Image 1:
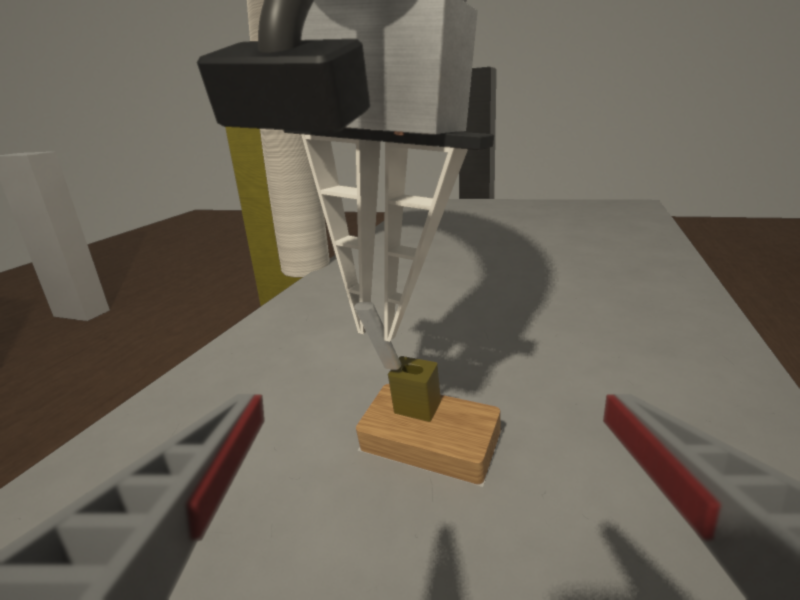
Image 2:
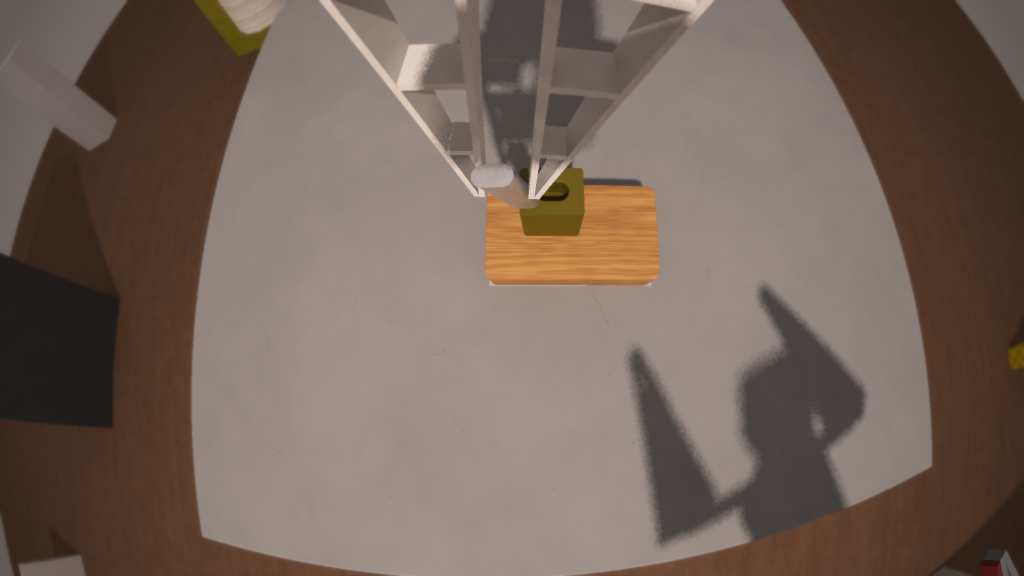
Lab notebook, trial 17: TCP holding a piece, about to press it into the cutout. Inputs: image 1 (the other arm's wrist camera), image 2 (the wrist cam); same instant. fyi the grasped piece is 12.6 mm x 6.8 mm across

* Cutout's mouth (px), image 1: (412, 368)
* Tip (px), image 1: (392, 365)
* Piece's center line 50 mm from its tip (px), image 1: (365, 308)
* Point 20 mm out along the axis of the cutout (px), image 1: (409, 343)
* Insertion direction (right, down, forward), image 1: [0.12, 0.87, 0.49]
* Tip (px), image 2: (524, 200)
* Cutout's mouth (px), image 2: (551, 190)
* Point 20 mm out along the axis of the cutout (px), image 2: (552, 171)
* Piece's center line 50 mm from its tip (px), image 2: (493, 176)
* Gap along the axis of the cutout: 5 mm
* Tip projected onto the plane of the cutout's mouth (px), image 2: (525, 204)
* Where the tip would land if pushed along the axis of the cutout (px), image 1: (393, 371)

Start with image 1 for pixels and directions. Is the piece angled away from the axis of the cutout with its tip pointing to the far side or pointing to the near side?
Far side

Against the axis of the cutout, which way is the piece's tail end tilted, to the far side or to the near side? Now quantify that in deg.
Near side, 7 degrees

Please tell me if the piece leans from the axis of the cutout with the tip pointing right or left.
Right

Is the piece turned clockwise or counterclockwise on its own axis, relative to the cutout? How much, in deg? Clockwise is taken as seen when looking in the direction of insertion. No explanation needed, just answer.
Clockwise, 2 degrees

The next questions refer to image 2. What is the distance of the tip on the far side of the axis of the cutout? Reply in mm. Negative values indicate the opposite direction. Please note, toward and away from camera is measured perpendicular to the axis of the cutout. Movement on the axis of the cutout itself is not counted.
-5
